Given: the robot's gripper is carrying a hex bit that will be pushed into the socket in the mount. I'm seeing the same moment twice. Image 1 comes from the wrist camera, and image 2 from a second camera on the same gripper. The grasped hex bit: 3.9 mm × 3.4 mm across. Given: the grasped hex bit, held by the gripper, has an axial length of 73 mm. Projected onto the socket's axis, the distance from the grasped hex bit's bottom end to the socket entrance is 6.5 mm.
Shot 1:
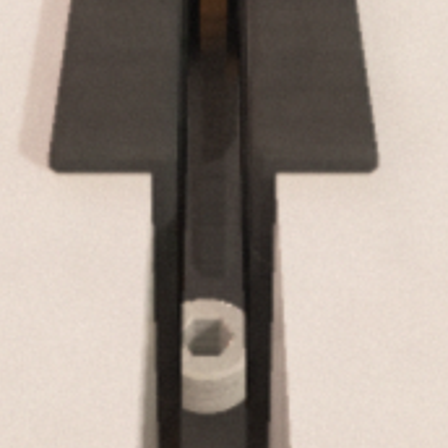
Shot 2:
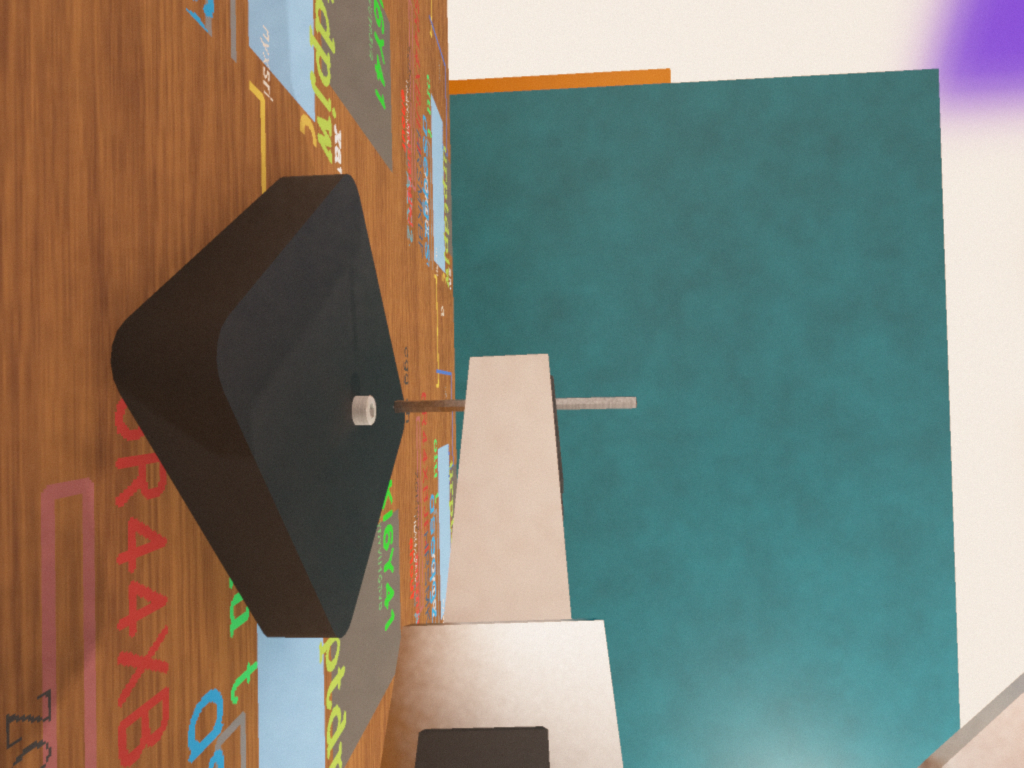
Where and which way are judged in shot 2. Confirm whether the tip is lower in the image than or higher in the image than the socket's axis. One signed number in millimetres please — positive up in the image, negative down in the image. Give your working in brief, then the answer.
Tip at (395, 406), socket at (372, 410)
Gap along the axis ≈ 6.5 mm
Pushed straight in, it lands at (374, 407)
Its miss has a component of 3.0 px up in the image
Scale that way ≈ 3.28 px/mm
Offset = 3.0 / 3.28 = 0.9 mm
Answer: +0.9
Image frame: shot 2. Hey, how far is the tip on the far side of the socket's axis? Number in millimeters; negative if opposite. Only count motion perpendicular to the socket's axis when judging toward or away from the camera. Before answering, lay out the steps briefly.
Shot 2: tip at (395, 406), socket at (372, 410)
Shot 1: tip at (213, 265), socket at (206, 335)
Let g be the gap along the axis, d the offset away from shot 2's camera, and s the offset downward in shot 2
s ≈ -0.9 mm
In shot 2 it looks 6.8 mm out along the axis: 0.96 g + 0.3 d = 6.8
In shot 1 it looks 0.6 mm across the axis (right is positive): 0.64 d + 0.77 s = 0.6
Solving: g = 6.5 mm, d = 2.0 mm
Answer: +2.0
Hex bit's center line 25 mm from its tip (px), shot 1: (213, 45)
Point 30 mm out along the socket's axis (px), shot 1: (205, 78)
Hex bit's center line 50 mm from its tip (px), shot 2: (558, 403)
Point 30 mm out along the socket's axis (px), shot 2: (470, 408)
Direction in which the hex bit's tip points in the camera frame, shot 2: [-1.00, 0.02, 0.06]
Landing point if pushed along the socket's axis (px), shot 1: (213, 315)
